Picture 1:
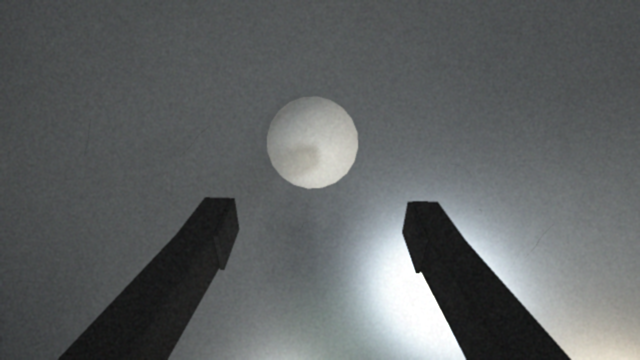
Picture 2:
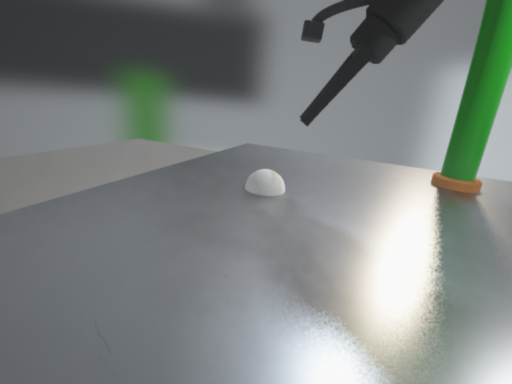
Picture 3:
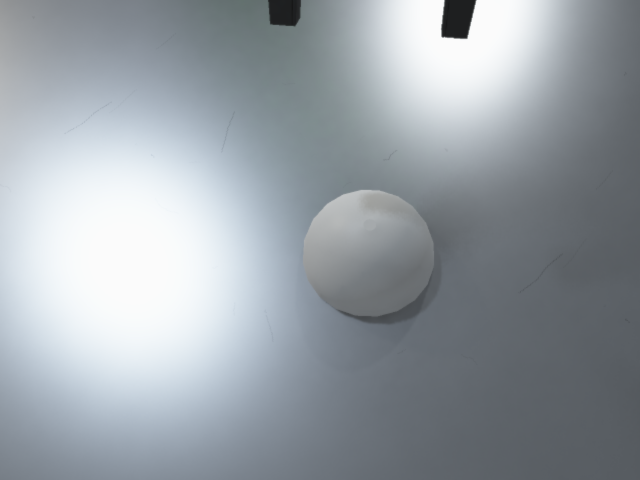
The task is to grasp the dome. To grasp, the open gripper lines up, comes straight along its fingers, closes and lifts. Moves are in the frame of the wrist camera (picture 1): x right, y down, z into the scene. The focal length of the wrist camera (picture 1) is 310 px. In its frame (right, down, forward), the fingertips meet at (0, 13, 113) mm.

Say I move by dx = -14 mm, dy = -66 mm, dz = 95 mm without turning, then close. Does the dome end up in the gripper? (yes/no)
no

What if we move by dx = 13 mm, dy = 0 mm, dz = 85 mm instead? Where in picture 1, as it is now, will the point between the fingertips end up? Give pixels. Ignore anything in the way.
(340, 200)

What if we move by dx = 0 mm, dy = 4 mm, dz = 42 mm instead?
(320, 212)

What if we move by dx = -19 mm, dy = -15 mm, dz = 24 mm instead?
(278, 176)

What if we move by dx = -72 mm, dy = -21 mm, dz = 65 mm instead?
(195, 165)
